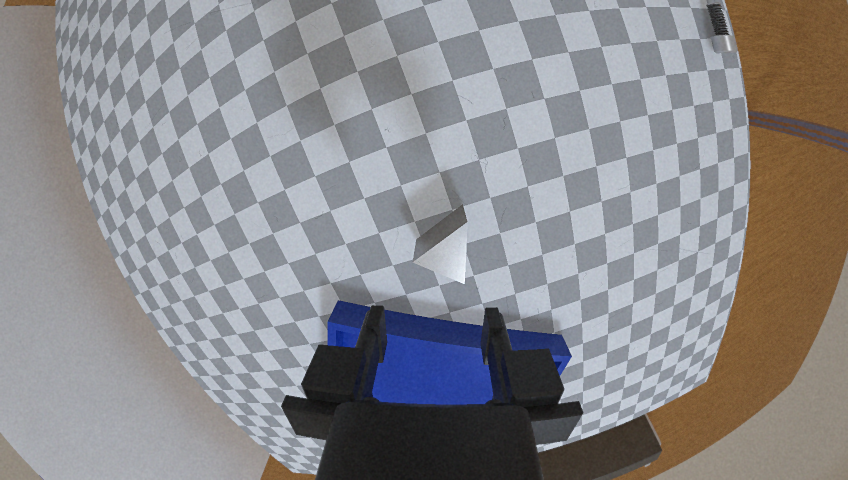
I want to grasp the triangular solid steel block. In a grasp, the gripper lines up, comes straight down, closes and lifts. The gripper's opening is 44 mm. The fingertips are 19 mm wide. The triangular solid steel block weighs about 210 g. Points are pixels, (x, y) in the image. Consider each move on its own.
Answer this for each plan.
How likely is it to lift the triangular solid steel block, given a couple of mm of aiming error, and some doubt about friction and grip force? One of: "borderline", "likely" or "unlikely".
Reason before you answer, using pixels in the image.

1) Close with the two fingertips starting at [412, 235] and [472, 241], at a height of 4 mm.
Way in: clear.
The fingers overlap it by 33 mm from their tips.
Width at the pads: 34 mm
Once gripped, the pads press on it head-on.
Weight: about 210 g
Center of mass: [447, 245], 6 mm horizontally from the middle of where it's gripped
The pads can hold that.
Answer: likely

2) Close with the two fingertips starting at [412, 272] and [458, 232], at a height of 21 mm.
Way in: a finger hits the triangular solid steel block at [466, 237].
Answer: unlikely
